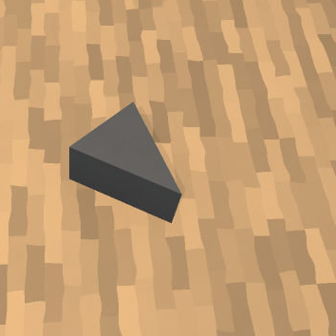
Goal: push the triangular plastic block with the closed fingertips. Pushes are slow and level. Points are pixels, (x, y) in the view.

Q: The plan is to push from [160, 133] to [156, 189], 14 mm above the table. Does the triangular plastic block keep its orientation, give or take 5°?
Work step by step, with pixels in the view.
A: In the view, it goes mostly down.
The center of mass is at [124, 162].
The push's line passes right of the center of mass.
Pushing down, right of the center of mass, turns it clockwise.
Answer: No
